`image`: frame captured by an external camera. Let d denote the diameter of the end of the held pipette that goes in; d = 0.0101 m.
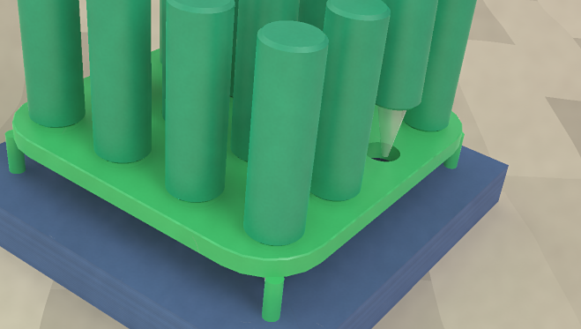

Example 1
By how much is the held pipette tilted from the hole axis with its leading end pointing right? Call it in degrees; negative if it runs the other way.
+1.5

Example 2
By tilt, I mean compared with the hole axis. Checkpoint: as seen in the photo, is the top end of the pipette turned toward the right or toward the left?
left
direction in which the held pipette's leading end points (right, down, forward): [-0.11, 0.84, 0.53]
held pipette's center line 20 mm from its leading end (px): [393, 98]
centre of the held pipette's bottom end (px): [384, 155]
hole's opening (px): [382, 151]

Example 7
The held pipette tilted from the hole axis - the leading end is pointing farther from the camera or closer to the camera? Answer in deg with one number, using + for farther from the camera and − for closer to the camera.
-2.2

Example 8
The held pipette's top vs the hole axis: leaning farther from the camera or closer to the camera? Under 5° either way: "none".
none
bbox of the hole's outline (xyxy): [363, 142, 400, 161]

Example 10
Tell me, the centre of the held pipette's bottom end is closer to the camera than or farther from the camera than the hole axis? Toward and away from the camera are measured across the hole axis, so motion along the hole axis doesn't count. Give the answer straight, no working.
closer

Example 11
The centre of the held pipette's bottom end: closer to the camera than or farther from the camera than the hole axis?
closer
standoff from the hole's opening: 1.7 mm
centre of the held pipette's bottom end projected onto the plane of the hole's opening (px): [384, 159]
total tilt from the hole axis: 2.7°
